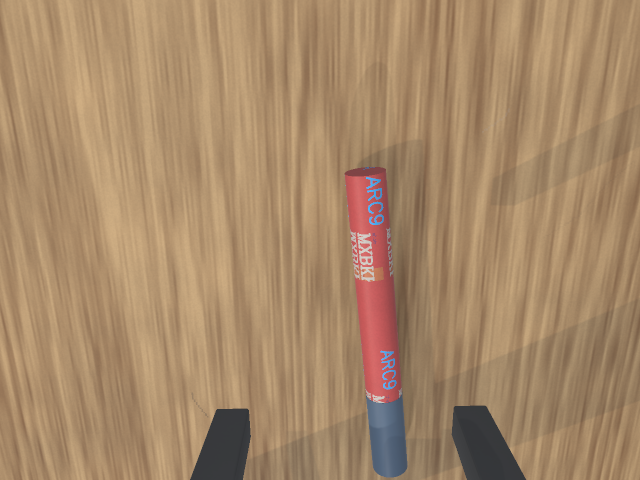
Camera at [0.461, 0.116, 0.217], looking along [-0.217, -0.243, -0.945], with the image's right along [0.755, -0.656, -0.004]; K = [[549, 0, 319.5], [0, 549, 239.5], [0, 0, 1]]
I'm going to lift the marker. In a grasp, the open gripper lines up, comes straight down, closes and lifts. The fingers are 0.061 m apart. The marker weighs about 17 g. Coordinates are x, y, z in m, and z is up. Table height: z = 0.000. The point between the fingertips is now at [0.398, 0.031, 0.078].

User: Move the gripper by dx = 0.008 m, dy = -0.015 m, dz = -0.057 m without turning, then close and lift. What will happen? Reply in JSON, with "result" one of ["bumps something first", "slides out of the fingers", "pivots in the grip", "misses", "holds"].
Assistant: {"result": "misses"}
